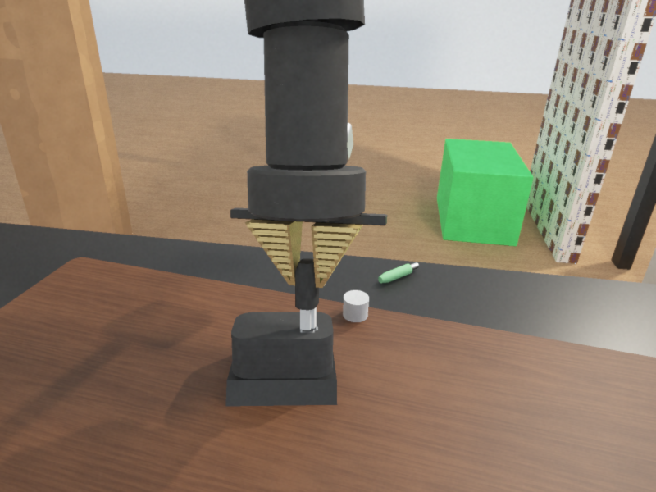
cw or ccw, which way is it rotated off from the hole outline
cw
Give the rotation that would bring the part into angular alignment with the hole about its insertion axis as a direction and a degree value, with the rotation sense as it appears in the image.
anticlockwise 16 deg
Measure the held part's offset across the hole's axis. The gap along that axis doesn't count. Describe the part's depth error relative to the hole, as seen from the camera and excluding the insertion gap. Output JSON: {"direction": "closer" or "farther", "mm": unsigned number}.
{"direction": "closer", "mm": 3}
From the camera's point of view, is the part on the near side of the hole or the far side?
The near side.
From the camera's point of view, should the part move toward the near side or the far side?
Toward the far side.
